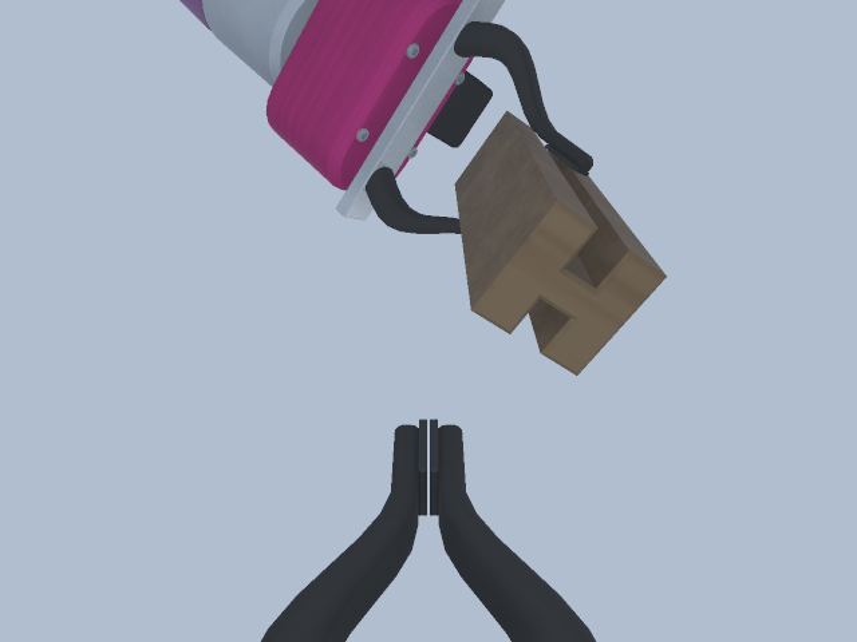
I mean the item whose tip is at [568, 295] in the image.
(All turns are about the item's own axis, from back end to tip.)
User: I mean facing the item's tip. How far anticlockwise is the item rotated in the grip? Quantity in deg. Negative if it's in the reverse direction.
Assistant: -1
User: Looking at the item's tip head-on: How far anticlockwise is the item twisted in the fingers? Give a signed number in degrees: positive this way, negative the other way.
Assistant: -1
